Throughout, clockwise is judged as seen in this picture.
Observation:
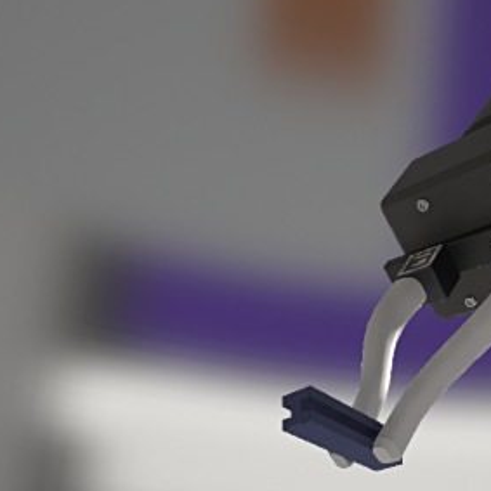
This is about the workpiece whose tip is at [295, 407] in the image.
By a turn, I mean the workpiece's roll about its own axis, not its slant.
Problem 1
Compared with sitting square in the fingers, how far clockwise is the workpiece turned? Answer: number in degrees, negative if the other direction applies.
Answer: -9
